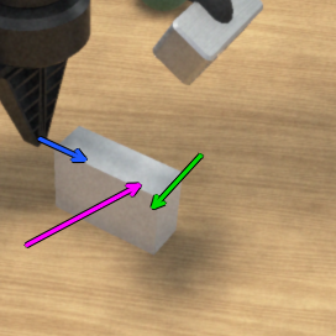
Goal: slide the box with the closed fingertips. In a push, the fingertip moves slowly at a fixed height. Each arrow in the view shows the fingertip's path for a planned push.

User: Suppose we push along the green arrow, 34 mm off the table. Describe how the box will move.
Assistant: It slides, and turns clockwise by about 35° (seen from above).
